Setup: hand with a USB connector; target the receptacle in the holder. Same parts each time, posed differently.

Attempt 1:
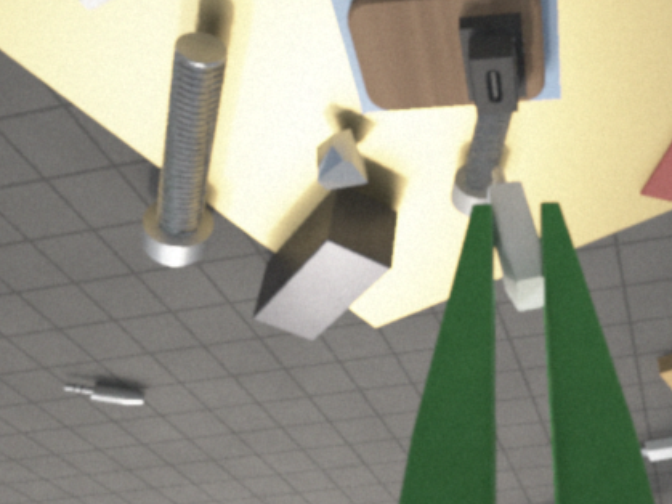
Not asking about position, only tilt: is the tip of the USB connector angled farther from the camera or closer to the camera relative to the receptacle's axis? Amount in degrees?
0 degrees
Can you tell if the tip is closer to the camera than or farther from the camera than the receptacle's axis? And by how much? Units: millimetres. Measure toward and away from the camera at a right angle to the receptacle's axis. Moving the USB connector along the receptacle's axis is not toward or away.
Farther, 10.1 mm
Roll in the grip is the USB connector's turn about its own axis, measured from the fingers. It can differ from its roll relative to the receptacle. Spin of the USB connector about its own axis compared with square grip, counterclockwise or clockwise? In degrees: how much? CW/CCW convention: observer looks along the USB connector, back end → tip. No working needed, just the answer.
0 degrees
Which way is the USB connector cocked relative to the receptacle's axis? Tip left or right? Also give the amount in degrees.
Left, 11 degrees
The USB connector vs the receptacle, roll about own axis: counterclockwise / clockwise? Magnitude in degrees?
Clockwise, 3 degrees
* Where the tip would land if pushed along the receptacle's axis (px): (498, 122)
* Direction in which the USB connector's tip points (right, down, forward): [-0.20, -0.72, 0.66]

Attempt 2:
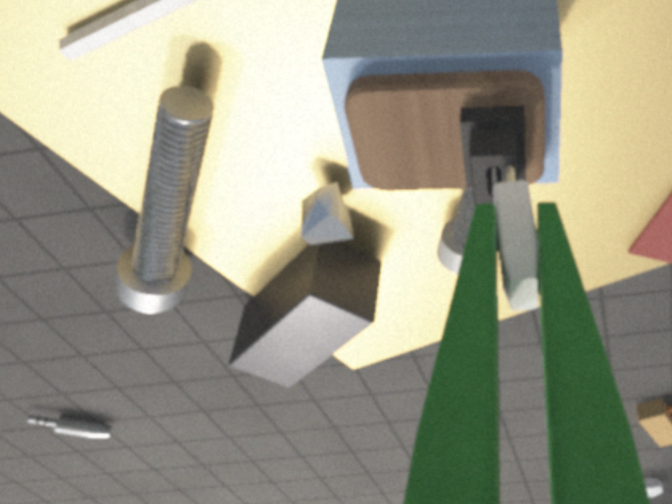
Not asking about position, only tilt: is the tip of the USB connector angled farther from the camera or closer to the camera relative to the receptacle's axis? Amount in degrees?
0 degrees
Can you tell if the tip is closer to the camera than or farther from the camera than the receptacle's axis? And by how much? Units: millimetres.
Closer, 0.8 mm
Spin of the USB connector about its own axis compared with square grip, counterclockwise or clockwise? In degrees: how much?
0 degrees
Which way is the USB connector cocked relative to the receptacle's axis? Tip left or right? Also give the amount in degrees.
Left, 4 degrees
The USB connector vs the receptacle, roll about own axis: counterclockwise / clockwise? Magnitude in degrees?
0 degrees
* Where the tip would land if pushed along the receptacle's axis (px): (508, 178)
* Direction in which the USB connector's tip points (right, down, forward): [-0.09, -0.73, 0.68]

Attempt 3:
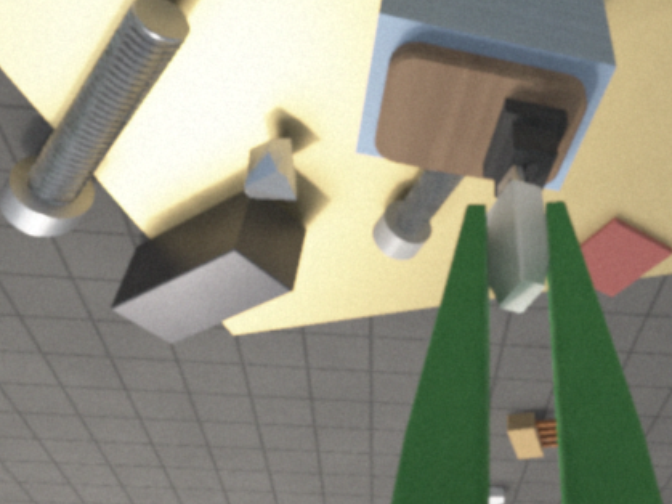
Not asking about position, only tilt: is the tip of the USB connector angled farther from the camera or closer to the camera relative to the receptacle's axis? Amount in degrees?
Closer, 2 degrees
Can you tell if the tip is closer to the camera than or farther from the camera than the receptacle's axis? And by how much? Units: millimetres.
Closer, 0.5 mm
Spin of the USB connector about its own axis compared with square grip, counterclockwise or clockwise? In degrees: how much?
Clockwise, 29 degrees
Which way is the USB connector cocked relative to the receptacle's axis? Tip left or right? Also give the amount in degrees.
Left, 3 degrees
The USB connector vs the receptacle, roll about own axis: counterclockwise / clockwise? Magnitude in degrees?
Clockwise, 12 degrees
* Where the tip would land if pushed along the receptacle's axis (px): (509, 177)
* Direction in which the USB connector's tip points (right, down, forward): [-0.07, -0.75, 0.65]

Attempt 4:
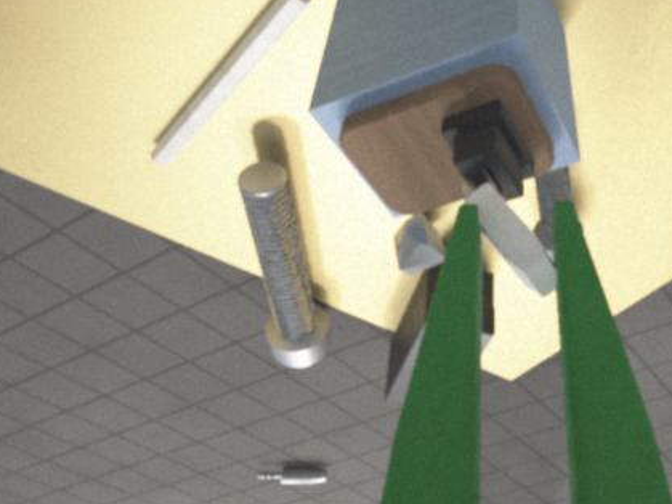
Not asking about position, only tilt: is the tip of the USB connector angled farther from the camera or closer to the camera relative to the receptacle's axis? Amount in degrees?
Farther, 11 degrees
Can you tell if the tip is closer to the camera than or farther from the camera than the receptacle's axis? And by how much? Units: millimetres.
Farther, 2.5 mm
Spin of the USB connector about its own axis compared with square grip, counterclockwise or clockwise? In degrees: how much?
Counterclockwise, 24 degrees
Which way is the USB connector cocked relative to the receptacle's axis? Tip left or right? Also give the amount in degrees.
Left, 27 degrees
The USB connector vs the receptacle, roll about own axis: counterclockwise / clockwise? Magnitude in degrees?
Counterclockwise, 1 degree
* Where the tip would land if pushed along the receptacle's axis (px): (471, 189)
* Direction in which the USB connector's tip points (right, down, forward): [-0.47, -0.53, 0.70]

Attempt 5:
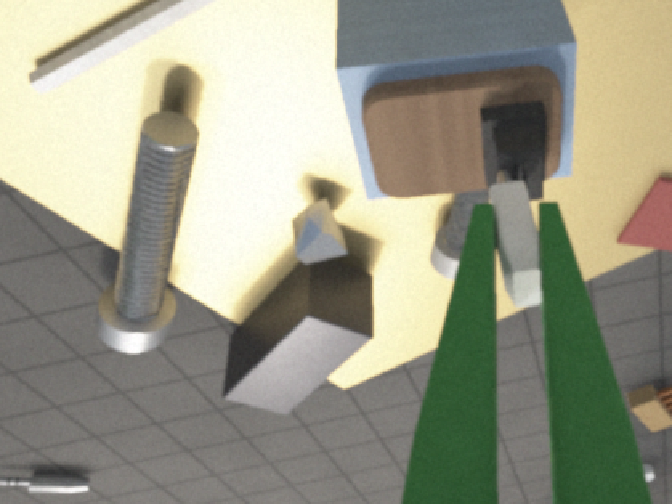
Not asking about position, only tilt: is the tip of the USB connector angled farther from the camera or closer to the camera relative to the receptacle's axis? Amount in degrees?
Farther, 5 degrees
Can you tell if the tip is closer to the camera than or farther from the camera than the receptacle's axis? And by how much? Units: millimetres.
Farther, 0.4 mm
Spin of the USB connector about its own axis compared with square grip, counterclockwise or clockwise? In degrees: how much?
Counterclockwise, 1 degree
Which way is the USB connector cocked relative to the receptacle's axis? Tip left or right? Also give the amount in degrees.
Left, 1 degree
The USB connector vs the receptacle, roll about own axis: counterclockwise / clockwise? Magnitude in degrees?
0 degrees
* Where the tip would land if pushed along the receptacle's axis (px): (503, 183)
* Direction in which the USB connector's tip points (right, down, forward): [-0.14, -0.65, 0.75]
